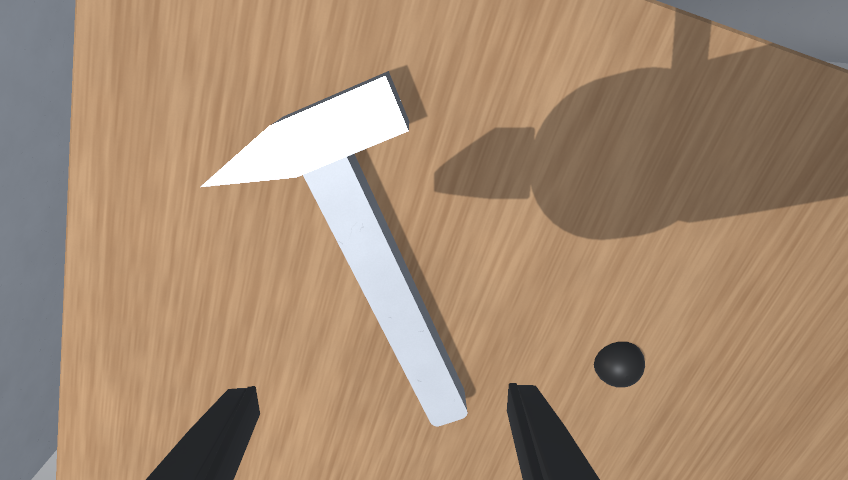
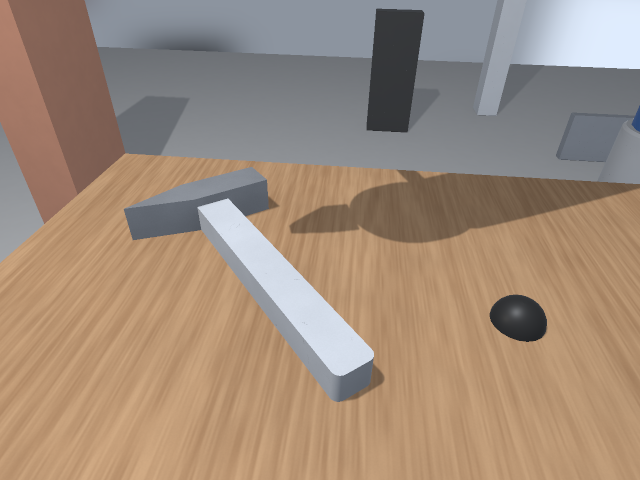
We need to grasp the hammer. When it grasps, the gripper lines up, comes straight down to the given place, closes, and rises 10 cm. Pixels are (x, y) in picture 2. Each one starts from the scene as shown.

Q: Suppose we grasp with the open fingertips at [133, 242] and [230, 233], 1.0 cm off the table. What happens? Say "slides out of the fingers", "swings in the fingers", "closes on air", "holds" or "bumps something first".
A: bumps something first

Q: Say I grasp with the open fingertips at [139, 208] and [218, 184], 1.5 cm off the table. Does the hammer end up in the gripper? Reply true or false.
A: false
